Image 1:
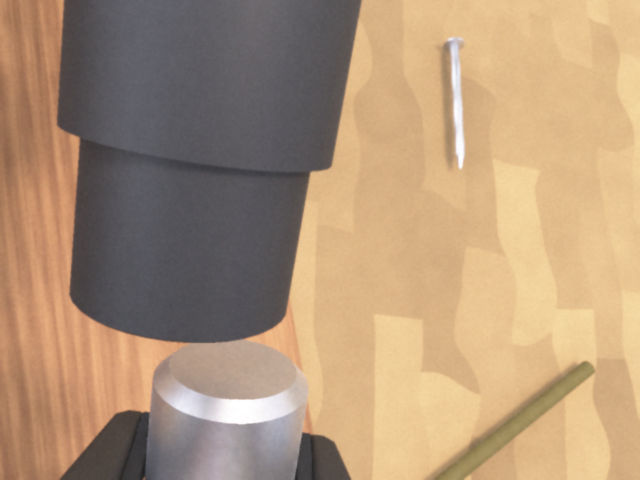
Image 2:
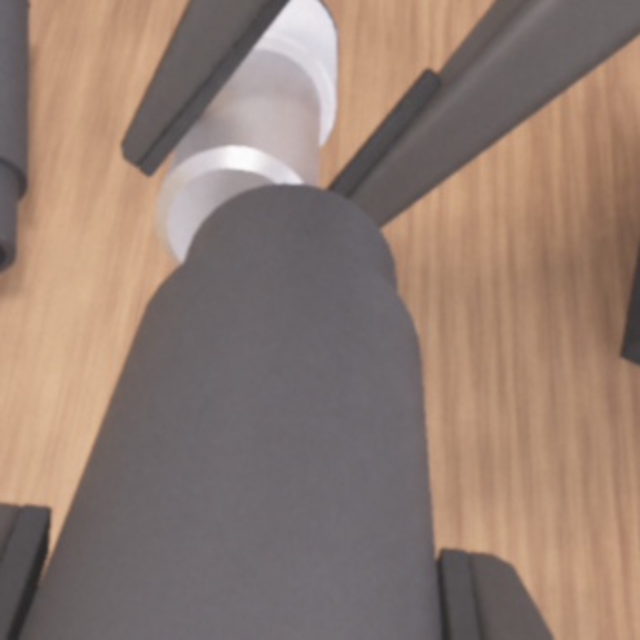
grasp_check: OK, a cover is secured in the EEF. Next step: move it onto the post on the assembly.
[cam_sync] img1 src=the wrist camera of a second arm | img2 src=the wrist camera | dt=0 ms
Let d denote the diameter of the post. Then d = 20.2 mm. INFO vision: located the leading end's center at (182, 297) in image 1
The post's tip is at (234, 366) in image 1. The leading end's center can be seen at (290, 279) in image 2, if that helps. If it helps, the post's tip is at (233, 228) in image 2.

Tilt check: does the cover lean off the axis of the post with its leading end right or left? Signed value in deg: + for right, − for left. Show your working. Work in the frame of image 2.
Leading end at (290, 279)
50 mm back along its center line: (246, 580)
If it were straight, that would be at (261, 586)
The difference has a component of 16.0 px left
At about 13.01 px/mm, that's 16.0 / 13.01 = 1.2 mm
Its rear end leans asin(1.2 / 50) = 1° that way, so its leading end points right
So: 1
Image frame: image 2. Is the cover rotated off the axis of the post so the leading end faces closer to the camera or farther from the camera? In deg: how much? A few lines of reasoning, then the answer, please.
Leading end at (290, 279)
50 mm back along its center line: (246, 580)
If it were straight, that would be at (261, 586)
The difference has a component of 3.8 px closer to the camera
At about 10.12 px/mm, that's 3.8 / 10.12 = 0.4 mm
Its rear end leans asin(0.4 / 50) = 0° that way
So: 0 degrees
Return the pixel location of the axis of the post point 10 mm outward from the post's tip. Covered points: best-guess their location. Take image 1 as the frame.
(242, 294)
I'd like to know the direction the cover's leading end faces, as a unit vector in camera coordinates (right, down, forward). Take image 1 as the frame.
[-0.17, 0.95, 0.26]
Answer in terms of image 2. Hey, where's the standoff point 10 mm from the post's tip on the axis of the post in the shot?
(226, 265)
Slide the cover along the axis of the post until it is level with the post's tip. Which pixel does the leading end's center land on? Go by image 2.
(294, 241)
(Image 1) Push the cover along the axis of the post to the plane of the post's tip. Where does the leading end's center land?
(175, 373)
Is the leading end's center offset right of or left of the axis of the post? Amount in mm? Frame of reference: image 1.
7.2 mm left
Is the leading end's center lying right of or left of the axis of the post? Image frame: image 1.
left
